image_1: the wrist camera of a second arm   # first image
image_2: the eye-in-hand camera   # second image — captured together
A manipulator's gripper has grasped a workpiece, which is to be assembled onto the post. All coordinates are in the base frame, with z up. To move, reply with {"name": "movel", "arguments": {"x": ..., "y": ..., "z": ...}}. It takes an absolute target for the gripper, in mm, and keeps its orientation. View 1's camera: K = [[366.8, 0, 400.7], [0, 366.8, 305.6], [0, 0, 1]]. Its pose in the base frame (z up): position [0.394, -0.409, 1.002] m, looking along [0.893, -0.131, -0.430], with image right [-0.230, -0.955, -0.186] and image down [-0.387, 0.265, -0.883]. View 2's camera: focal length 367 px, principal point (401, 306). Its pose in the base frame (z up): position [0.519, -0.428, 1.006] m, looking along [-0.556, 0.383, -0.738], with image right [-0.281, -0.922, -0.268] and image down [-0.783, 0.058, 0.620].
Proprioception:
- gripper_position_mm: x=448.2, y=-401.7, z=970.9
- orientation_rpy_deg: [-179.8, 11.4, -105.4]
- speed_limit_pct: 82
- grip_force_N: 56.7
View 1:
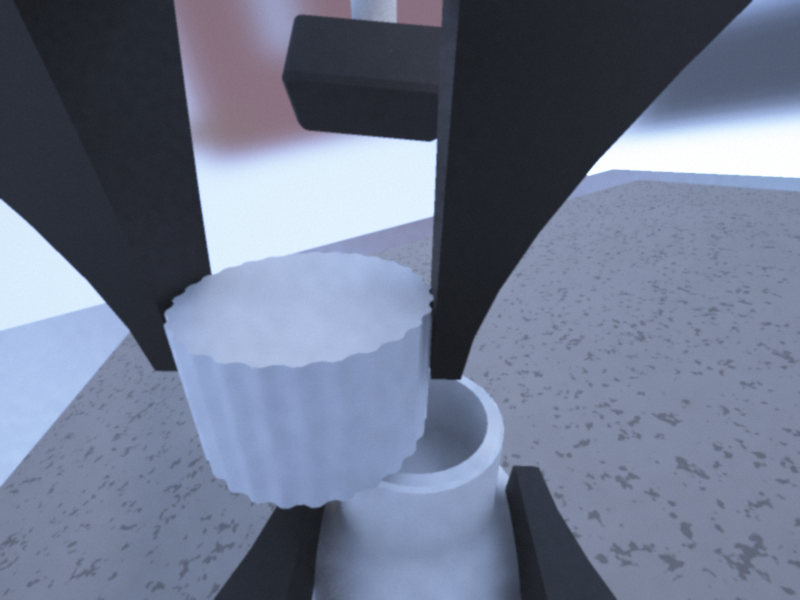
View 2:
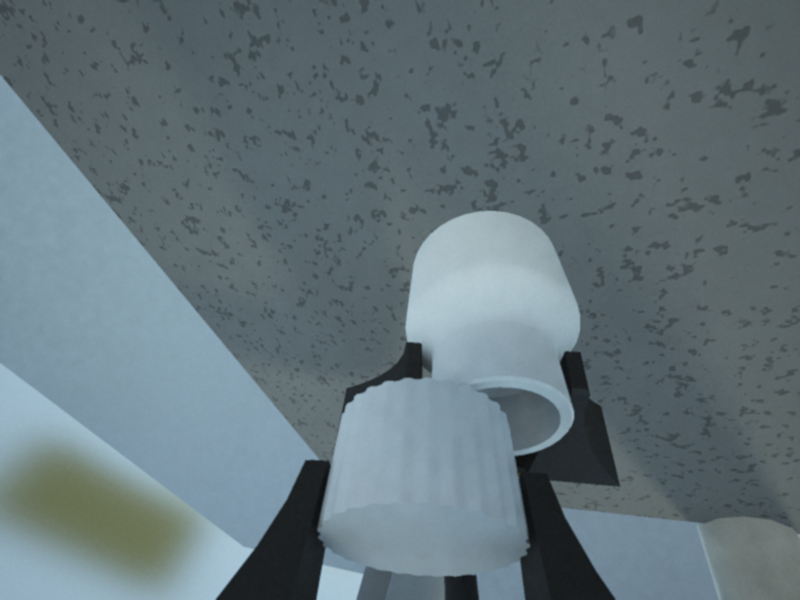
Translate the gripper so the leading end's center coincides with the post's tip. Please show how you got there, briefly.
Now at x=448.2, y=-401.7, z=970.9
Move by x=-2.8, y=-16.2, z=-5.2
x: 448.2 - 2.8 = 445.4
y: -401.7 - 16.2 = -417.9
z: 970.9 - 5.2 = 965.7
Answer: {"name": "movel", "arguments": {"x": 445.4, "y": -417.9, "z": 965.7}}

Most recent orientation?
[-179.8, 11.4, -105.4]

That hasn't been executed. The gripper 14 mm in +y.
{"name": "movel", "arguments": {"x": 448.2, "y": -387.7, "z": 970.9}}
